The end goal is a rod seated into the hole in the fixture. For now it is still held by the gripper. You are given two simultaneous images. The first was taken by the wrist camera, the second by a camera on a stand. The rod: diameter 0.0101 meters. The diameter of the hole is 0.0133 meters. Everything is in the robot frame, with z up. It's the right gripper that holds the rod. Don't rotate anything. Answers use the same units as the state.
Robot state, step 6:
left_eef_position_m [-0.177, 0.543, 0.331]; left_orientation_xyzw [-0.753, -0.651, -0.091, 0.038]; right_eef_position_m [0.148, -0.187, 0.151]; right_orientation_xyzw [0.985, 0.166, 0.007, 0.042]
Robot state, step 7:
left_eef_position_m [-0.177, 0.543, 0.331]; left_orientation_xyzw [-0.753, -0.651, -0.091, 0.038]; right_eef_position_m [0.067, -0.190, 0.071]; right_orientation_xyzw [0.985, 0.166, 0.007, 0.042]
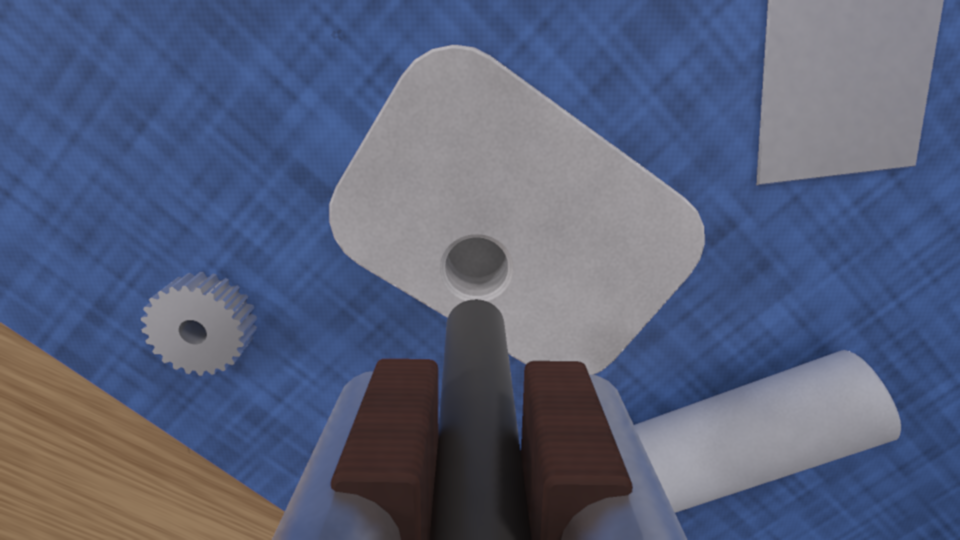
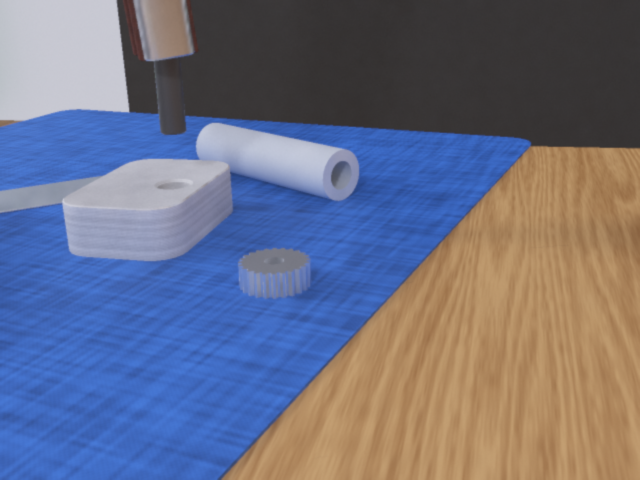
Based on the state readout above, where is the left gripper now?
[-0.177, 0.543, 0.331]

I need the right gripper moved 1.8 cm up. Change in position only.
[0.000, 0.000, 0.018]
